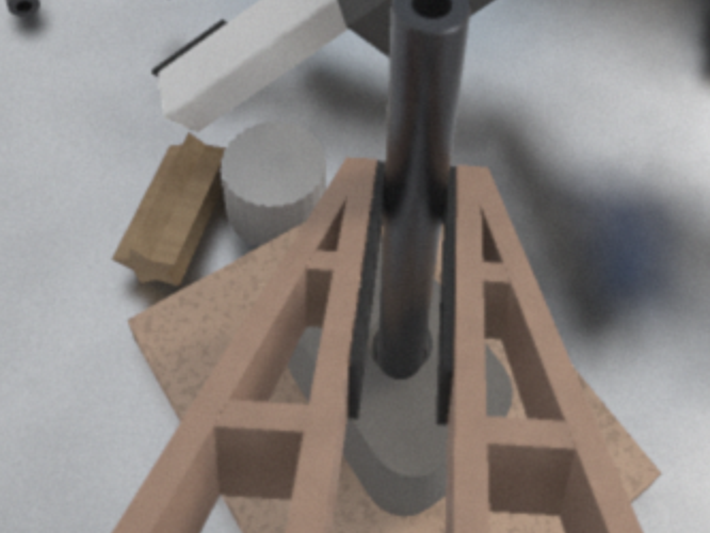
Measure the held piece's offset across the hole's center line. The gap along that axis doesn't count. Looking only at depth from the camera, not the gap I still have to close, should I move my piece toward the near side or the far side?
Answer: Toward the far side.
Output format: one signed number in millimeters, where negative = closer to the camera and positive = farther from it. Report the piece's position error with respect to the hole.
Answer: -3.1
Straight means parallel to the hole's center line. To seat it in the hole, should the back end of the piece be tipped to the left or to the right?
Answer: right
